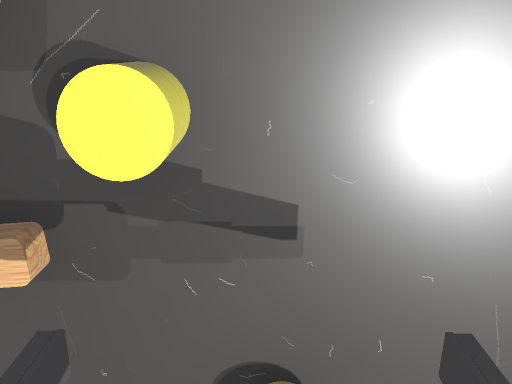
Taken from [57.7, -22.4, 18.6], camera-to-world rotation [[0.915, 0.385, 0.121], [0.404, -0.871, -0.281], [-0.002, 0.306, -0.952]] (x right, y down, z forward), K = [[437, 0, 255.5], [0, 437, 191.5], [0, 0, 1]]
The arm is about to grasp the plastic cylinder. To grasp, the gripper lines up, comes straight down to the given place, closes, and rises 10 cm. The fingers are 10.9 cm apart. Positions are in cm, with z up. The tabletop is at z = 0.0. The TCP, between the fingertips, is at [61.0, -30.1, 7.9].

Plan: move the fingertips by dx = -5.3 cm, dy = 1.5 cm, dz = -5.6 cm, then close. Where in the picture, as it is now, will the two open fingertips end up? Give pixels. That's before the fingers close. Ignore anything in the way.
[6, 182] and [285, 184]

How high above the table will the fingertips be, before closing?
2.3 cm

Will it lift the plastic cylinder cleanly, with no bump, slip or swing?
No
